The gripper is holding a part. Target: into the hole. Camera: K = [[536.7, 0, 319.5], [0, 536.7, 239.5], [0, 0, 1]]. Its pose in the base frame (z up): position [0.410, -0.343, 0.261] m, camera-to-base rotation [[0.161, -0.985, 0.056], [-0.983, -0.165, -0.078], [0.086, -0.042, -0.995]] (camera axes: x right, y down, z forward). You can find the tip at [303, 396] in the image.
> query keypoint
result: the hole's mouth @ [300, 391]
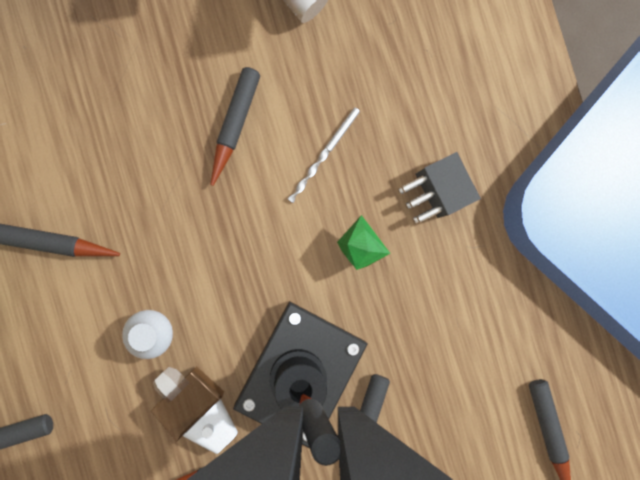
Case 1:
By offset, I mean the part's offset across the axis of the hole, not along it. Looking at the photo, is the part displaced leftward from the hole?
No
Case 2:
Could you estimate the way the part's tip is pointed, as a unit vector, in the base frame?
[0.02, 0.07, -1.00]
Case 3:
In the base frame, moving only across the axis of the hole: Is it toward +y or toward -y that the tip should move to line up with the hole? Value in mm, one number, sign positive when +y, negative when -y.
+1.2
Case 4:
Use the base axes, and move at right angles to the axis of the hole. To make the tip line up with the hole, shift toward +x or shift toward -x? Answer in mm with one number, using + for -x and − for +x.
-1.4
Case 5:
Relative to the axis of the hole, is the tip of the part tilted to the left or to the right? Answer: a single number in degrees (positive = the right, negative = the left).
-4
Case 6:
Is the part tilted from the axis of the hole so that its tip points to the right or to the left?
Left
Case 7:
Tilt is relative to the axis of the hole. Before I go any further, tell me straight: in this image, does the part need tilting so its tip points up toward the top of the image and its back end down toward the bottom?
No
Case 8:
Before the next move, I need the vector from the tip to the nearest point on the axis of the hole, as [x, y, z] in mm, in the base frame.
[1.4, 1.2, 0.0]
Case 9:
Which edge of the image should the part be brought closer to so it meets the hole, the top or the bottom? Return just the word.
top
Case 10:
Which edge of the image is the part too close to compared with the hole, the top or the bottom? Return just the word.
bottom
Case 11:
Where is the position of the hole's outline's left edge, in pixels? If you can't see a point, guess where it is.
[289, 391]
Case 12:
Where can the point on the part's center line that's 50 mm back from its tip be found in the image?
[322, 440]
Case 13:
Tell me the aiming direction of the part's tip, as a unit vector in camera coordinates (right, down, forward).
[-0.15, 0.02, 0.99]
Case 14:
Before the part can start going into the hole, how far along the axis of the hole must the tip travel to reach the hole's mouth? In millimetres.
Unclear from nearly end-on: about 0 to 12 mm. A look from the side would settle it.
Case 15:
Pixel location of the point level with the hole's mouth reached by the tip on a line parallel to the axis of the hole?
[303, 395]
